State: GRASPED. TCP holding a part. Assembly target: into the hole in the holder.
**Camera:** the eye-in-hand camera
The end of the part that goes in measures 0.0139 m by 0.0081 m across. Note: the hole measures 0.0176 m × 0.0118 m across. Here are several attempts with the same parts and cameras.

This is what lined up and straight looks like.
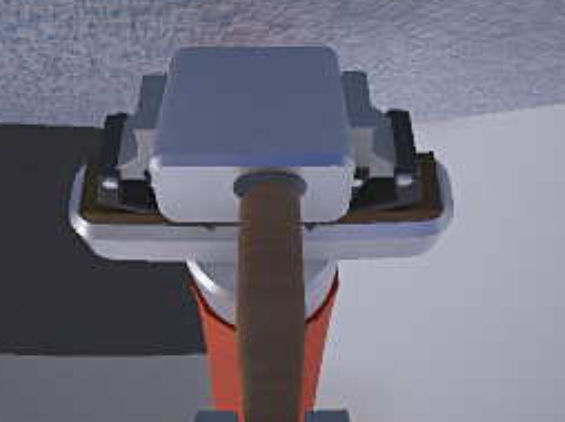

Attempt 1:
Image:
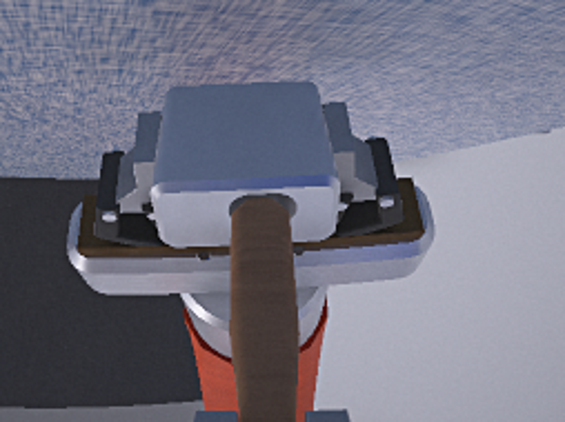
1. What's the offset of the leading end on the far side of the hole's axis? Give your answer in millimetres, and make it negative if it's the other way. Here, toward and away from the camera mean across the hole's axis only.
-6.4
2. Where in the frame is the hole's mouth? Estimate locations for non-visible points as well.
[262, 210]

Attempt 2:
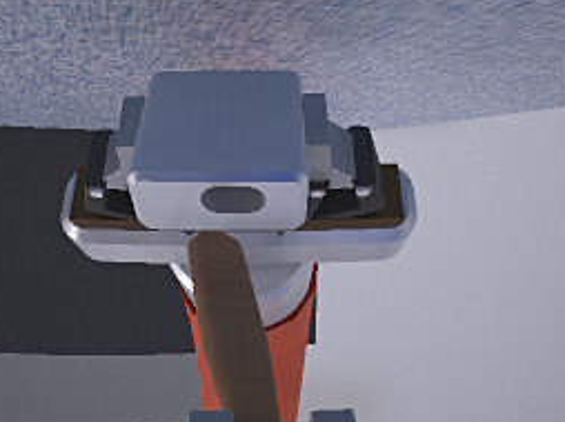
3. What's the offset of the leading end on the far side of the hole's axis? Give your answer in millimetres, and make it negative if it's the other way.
+0.7
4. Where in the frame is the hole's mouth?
[232, 200]

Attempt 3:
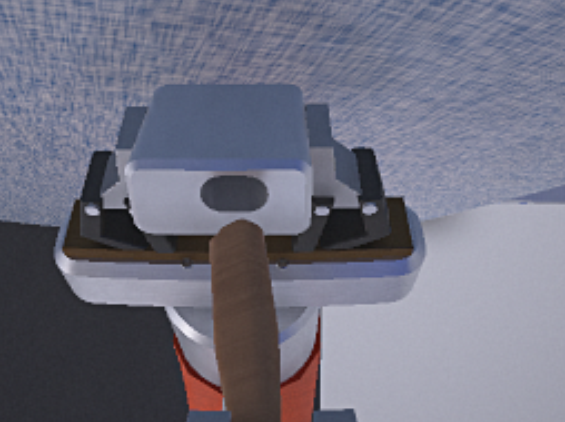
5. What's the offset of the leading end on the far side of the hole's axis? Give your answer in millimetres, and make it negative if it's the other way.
+5.5
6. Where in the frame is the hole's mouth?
[234, 194]

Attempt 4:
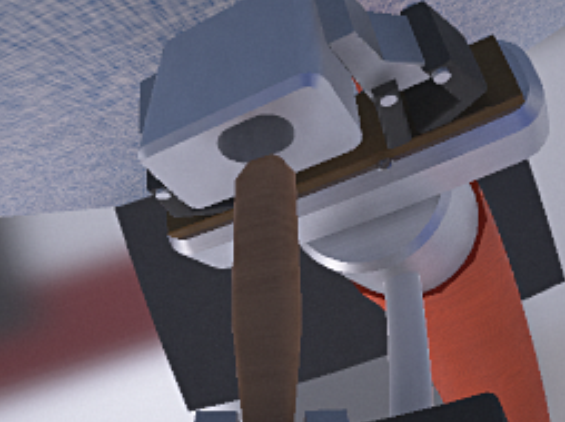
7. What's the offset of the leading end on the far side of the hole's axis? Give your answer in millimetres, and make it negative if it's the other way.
+5.2
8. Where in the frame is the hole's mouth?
[255, 139]

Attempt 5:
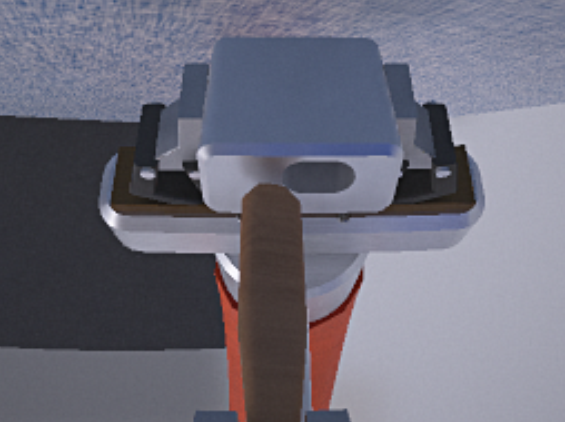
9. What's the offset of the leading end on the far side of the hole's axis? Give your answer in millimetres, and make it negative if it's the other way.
+1.4
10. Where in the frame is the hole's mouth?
[318, 177]

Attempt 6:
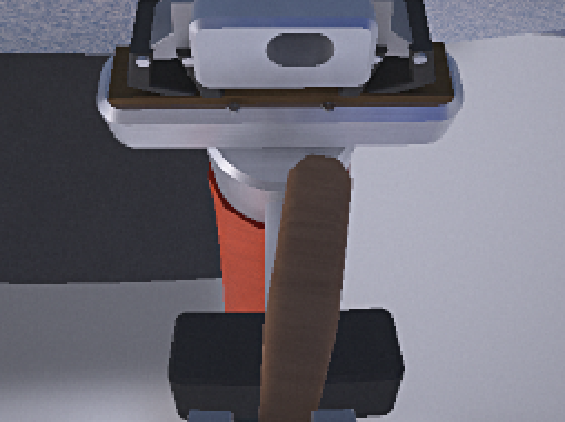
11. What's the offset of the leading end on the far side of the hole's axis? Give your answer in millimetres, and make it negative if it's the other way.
+1.8
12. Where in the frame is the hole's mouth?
[300, 50]

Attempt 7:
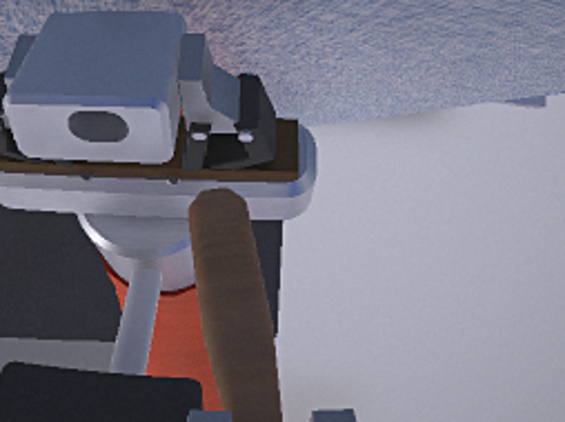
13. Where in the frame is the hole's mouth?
[97, 127]
